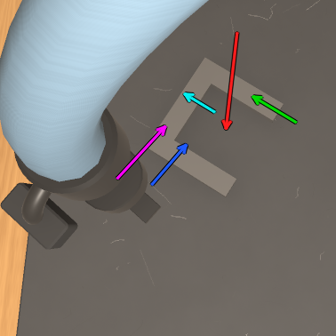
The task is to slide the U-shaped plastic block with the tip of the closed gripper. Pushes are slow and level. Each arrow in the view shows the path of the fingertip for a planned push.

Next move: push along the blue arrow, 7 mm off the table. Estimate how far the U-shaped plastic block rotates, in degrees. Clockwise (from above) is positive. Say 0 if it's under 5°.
0
